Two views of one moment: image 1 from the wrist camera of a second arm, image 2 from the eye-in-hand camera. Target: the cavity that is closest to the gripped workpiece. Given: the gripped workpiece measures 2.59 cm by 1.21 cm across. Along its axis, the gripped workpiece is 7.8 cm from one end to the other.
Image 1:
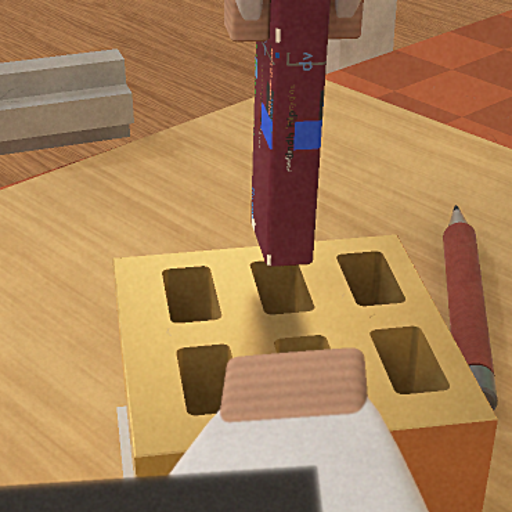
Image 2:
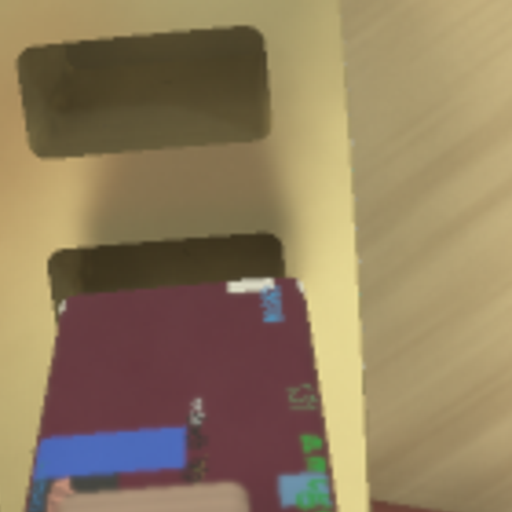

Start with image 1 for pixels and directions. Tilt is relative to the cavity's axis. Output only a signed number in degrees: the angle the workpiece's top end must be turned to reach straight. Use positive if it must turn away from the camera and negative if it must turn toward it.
-1.7
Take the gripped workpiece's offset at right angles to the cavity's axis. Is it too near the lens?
No
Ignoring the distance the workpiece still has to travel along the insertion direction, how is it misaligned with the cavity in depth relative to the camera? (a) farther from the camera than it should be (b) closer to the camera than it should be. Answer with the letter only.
a
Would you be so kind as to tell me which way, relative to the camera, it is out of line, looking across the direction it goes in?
Away from the camera
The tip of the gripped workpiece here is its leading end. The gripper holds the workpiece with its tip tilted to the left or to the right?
The tip is tilted to the left.
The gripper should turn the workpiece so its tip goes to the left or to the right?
So the tip goes to the right.
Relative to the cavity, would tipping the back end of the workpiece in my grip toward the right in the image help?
No
